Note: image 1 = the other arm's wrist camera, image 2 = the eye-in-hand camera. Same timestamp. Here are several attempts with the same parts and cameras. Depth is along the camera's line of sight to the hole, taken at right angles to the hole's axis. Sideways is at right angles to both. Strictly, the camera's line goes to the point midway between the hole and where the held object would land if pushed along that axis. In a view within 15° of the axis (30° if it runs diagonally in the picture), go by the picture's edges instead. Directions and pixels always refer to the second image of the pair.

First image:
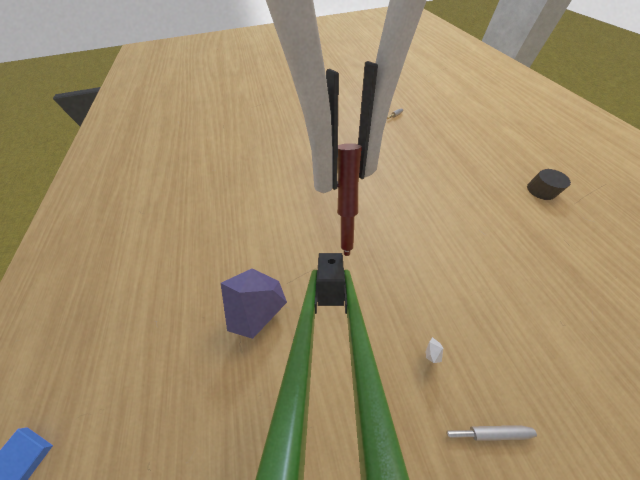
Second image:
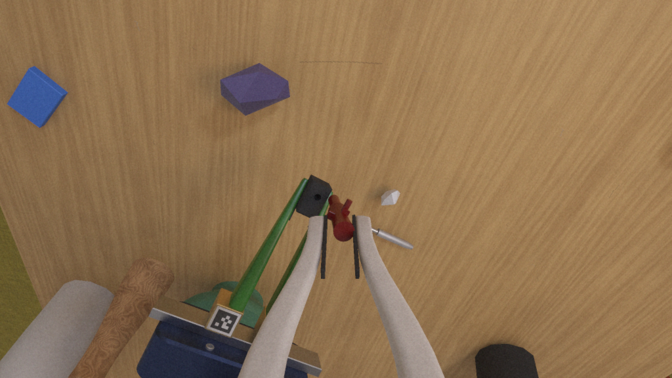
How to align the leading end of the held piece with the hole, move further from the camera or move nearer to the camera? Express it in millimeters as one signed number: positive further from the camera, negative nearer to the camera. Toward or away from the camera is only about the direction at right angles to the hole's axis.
-3.5
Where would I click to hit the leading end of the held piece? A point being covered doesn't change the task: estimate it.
[332, 197]
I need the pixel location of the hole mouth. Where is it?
[317, 197]
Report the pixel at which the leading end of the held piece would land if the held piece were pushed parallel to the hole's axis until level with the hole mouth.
[332, 197]

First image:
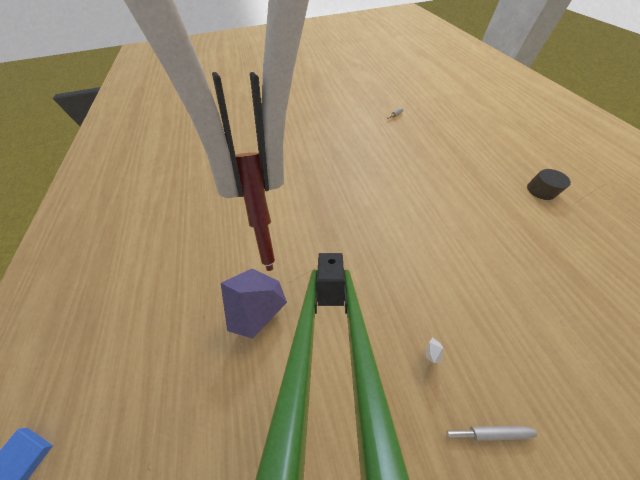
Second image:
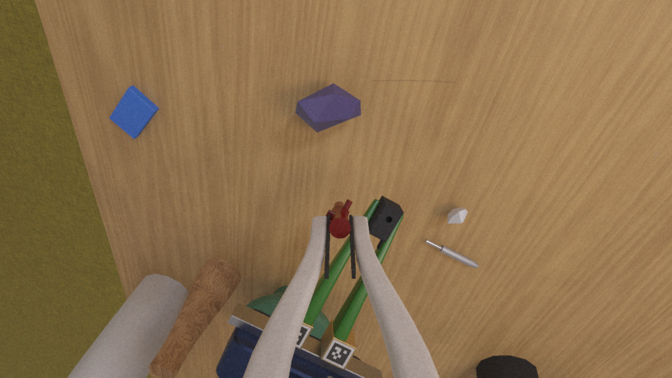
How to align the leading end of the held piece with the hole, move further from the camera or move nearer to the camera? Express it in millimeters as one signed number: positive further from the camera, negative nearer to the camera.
15.5
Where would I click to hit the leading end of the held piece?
[339, 205]
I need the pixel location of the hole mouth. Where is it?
[388, 219]
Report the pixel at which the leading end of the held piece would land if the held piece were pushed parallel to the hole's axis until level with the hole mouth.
[339, 205]

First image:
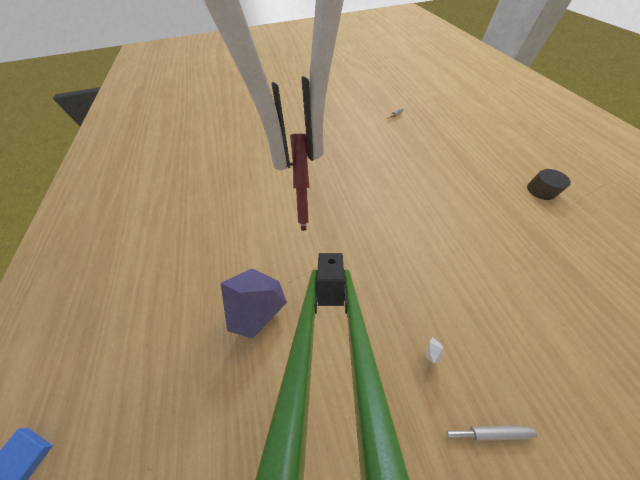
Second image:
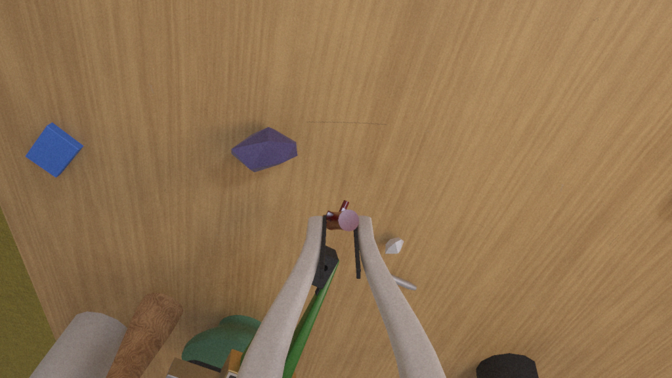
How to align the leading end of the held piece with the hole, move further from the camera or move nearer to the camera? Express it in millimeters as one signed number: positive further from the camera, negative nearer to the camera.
31.0
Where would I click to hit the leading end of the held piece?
[321, 221]
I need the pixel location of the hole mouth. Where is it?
[324, 268]
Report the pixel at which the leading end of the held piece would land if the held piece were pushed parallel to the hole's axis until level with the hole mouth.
[321, 219]

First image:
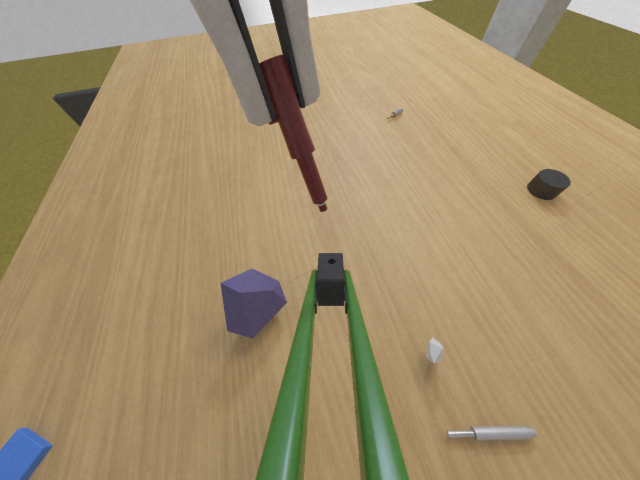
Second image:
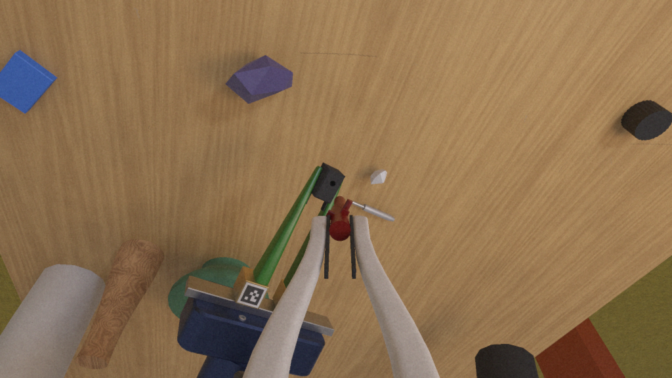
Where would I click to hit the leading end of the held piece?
[339, 199]
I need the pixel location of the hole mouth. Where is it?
[332, 183]
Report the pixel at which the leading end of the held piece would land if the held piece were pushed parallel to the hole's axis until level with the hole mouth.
[327, 183]

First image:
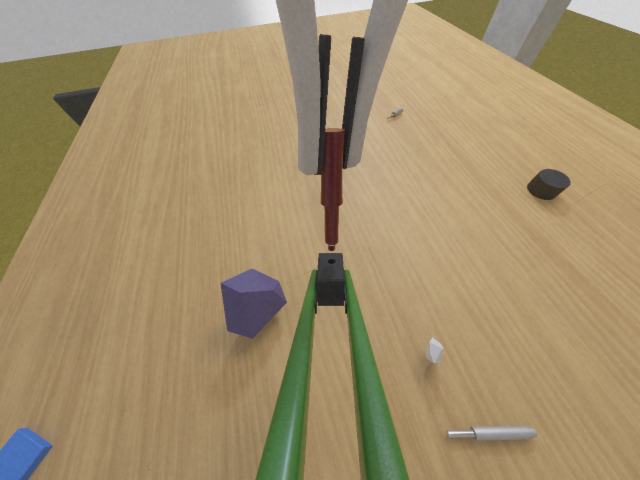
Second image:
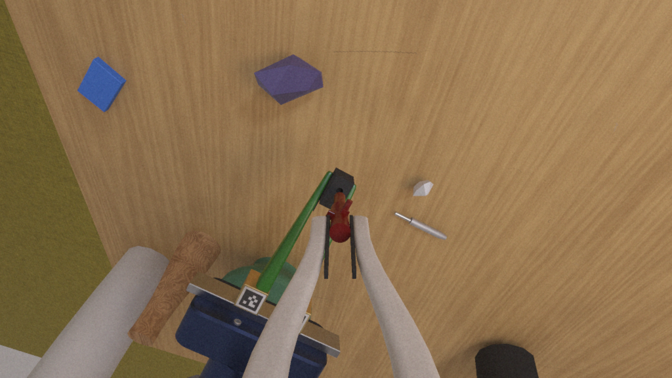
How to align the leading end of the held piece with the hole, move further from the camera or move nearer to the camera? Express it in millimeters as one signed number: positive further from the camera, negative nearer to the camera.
0.1
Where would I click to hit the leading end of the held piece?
[339, 194]
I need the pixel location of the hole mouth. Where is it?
[339, 191]
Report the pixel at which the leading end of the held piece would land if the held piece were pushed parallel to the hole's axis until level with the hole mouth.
[339, 190]

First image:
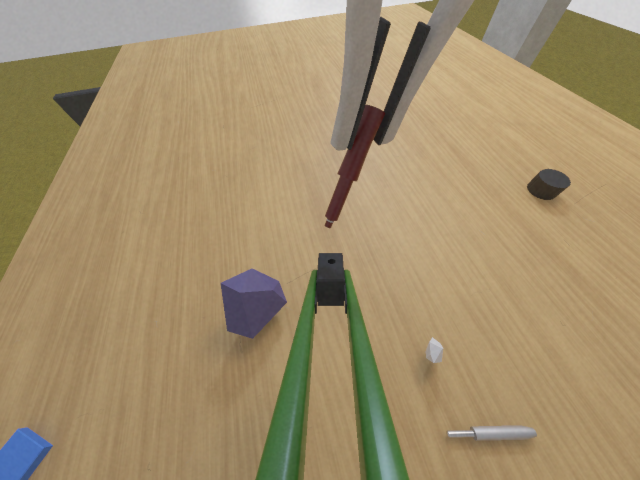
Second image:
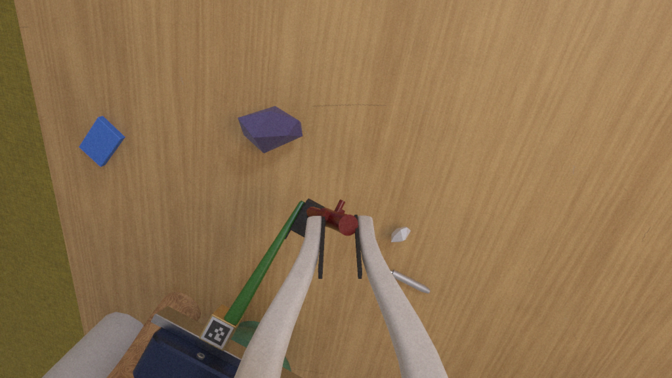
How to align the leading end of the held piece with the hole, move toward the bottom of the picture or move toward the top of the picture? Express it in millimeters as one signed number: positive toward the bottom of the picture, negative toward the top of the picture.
5.5
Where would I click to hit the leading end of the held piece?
[309, 211]
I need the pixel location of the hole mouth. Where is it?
[310, 216]
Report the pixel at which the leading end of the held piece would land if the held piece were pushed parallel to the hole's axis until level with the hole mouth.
[311, 208]
